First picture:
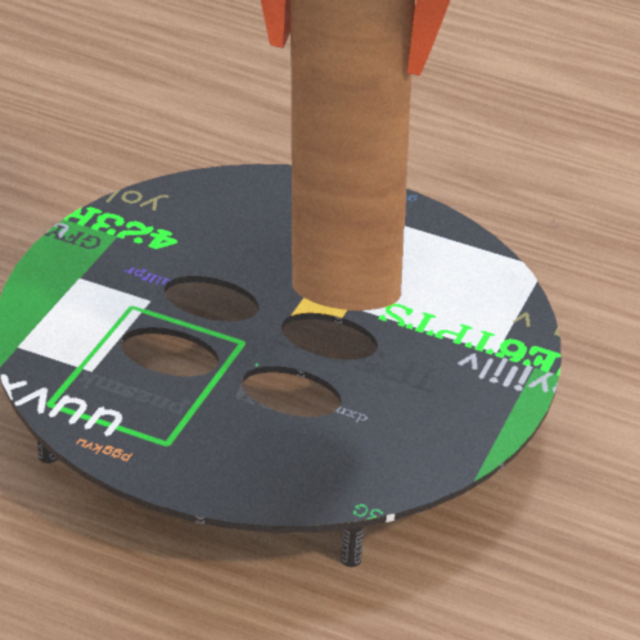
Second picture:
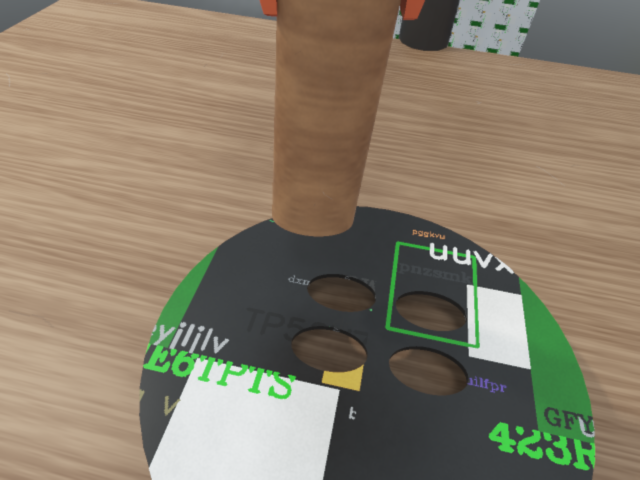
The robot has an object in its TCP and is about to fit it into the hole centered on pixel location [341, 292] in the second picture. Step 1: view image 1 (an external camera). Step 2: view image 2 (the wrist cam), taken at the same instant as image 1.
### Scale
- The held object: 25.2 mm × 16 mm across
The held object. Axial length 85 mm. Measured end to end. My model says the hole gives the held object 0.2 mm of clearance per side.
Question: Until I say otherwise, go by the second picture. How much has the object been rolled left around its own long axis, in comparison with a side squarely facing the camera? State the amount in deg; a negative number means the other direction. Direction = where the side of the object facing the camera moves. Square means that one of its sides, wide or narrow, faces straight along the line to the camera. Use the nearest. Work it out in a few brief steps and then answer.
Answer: Across its tip, its midline runs from (272, 214) to (352, 220)
Square to the camera, that would run from (272, 212) to (352, 222)
So it's rolled about 4° right
So: -4
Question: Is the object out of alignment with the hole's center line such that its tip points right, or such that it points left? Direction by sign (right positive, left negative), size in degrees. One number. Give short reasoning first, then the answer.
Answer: Tip at (312, 217)
50 mm back along its center line: (331, 60)
If it were straight, that would be at (322, 59)
The difference has a component of 9.4 px right
At about 4.42 px/mm, that's 9.4 / 4.42 = 2.1 mm
Its top leans asin(2.1 / 50) = 2° that way, so its tip points left
So: -2
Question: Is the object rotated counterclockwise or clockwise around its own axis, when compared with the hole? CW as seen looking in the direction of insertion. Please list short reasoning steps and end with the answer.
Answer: Across its tip, its midline runs from (272, 214) to (352, 220)
Matched to the hole, that would run from (274, 208) to (352, 225)
So it's rolled about 11° counterclockwise
So: counterclockwise
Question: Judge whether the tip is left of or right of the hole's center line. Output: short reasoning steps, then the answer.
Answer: Tip at (312, 217), hole at (341, 292)
Gap along the axis ≈ 35.9 mm
Pushed straight in, it lands at (308, 286)
Its miss has a component of 33.2 px left
Scale that way ≈ 2.72 px/mm
Offset = 33.2 / 2.72 = 12.2 mm
So: left
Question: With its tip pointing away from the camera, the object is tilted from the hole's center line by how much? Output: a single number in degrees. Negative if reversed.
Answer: 0
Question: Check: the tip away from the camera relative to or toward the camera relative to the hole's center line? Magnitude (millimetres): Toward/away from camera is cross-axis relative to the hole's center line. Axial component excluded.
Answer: 0.8 mm away
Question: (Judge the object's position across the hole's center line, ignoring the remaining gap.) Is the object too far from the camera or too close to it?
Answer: Too far from the camera, by 0.8 mm.
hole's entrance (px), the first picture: (291, 391)
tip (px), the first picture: (346, 288)
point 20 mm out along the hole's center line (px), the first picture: (294, 327)
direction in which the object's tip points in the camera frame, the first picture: [-0.07, 0.72, 0.69]
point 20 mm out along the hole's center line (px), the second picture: (346, 256)
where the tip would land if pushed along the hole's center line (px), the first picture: (338, 404)
